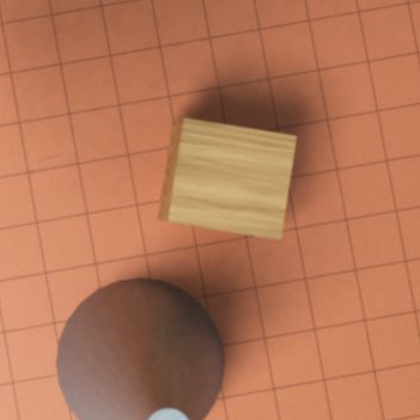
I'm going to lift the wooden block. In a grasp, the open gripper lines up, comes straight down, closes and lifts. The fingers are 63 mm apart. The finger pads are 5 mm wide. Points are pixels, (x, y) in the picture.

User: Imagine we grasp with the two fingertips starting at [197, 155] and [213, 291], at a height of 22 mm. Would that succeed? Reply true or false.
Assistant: false
